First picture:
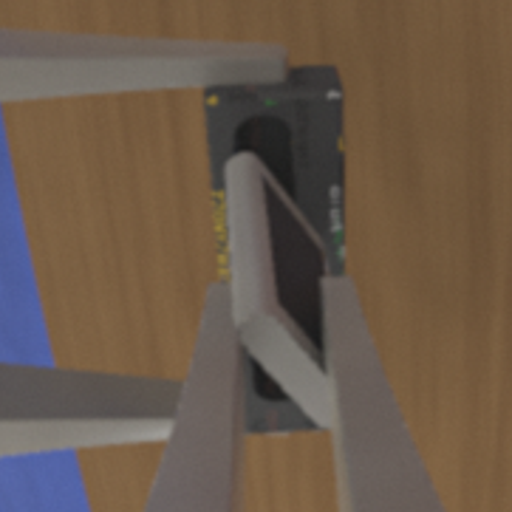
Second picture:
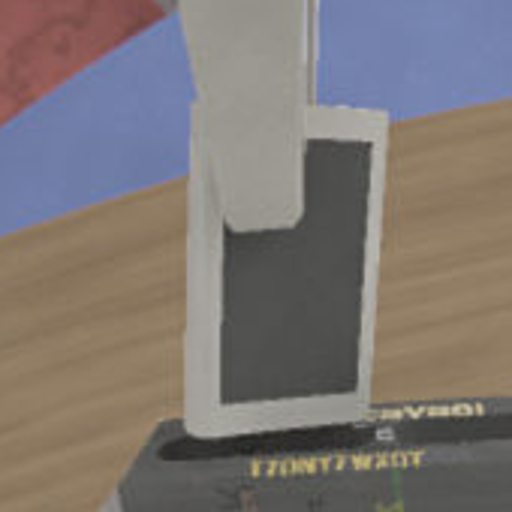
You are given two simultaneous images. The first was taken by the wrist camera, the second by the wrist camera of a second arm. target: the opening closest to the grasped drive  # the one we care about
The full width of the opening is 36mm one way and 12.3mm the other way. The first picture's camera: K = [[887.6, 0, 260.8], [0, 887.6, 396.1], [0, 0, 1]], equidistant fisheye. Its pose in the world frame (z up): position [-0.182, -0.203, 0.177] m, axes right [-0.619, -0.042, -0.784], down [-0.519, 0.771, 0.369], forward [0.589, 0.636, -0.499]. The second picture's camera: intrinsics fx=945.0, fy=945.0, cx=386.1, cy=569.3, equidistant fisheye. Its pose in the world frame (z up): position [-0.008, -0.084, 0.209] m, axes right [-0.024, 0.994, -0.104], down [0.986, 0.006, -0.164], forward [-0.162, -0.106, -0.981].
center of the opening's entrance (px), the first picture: [266, 194]
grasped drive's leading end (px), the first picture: [275, 208]
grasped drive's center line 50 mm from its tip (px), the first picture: [298, 373]
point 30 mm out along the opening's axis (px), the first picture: [269, 264]
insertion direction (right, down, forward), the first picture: [-0.01, -0.62, 0.79]
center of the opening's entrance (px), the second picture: [266, 441]
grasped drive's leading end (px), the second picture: [279, 422]
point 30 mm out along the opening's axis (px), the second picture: [245, 256]
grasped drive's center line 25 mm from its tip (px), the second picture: [285, 268]
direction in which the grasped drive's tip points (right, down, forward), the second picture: [-0.07, 0.90, 0.43]
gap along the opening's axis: 2.3 mm
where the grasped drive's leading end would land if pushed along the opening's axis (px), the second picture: [281, 436]
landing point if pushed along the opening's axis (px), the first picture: [275, 203]
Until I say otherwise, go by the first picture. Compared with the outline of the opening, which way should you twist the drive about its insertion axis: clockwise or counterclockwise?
Twist it clockwise.
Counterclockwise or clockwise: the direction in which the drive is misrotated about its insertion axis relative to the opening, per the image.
counterclockwise
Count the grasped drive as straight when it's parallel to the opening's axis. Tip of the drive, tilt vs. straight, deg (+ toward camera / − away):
8°
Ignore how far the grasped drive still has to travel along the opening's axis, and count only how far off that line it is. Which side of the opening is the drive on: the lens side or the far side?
the far side
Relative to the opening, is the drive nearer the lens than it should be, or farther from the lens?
Farther
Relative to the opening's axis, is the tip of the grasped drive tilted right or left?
left
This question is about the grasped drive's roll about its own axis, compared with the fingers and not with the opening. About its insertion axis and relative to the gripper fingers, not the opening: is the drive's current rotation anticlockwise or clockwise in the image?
anticlockwise
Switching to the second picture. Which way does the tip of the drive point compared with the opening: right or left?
Left
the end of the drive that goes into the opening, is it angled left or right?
left
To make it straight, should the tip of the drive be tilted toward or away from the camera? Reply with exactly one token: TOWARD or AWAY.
AWAY
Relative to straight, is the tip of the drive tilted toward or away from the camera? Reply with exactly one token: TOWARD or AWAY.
TOWARD
